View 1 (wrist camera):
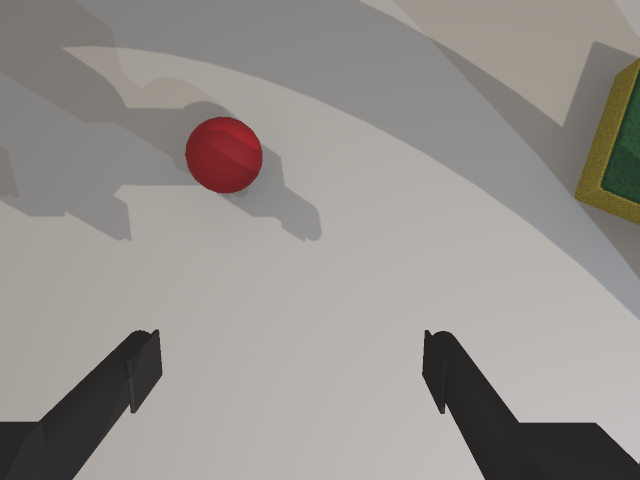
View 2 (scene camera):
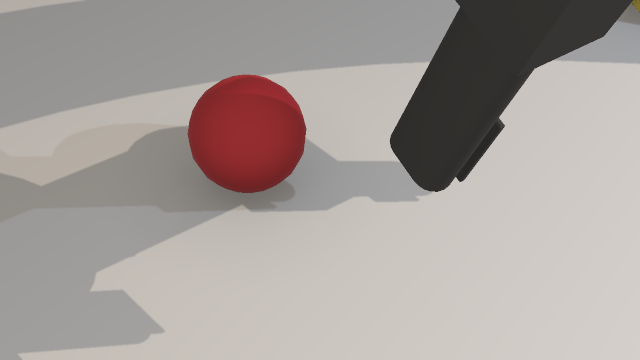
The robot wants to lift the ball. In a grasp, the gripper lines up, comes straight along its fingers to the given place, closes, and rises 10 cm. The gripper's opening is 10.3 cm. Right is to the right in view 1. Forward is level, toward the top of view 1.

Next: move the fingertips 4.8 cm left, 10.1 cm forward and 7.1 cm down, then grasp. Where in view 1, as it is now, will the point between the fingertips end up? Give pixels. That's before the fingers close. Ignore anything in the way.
(221, 164)

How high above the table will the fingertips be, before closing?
2.6 cm

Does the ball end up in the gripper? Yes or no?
Yes

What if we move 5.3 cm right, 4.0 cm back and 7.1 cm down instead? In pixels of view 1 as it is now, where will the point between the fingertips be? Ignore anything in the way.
(396, 409)

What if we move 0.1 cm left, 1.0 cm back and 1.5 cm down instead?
(291, 371)

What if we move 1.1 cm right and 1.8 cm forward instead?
(320, 305)

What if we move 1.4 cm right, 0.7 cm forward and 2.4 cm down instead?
(325, 329)

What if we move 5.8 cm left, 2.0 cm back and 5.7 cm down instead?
(187, 377)

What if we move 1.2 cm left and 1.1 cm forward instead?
(263, 324)

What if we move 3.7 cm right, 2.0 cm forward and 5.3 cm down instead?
(369, 300)
